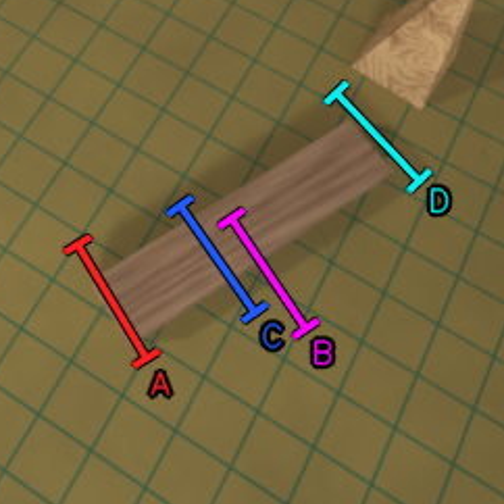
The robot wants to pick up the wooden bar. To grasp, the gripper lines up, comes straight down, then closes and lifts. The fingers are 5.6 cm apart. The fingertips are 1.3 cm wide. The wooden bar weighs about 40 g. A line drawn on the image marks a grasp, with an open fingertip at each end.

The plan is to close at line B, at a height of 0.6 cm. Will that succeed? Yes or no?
No
